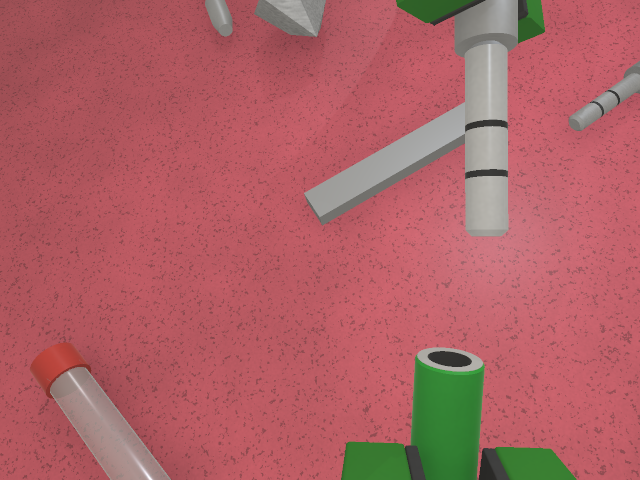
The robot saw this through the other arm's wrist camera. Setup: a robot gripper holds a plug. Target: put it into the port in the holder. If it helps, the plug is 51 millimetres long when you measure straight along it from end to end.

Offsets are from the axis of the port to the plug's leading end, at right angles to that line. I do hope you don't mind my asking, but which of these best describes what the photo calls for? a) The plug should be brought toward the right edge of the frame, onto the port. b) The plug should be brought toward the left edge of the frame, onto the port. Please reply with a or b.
b
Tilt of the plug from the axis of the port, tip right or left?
right
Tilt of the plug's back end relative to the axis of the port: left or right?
left
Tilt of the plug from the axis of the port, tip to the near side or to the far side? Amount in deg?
near side, 7°
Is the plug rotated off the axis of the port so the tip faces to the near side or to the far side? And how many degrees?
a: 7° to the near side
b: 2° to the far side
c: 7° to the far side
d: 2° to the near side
a
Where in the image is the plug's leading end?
(486, 236)
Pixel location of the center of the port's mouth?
(449, 358)
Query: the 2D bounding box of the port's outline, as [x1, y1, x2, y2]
[427, 351, 471, 367]
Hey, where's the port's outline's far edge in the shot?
(450, 351)
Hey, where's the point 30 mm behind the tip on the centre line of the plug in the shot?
(485, 46)
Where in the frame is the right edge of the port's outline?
(471, 362)
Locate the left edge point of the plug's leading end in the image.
(471, 236)
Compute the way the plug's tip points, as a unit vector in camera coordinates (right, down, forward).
[0.00, 1.00, -0.02]
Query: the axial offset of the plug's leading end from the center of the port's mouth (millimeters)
20.2 mm
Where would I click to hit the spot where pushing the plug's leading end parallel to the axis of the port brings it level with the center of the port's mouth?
(477, 360)
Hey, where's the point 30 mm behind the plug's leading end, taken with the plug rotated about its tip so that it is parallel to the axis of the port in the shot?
(500, 36)
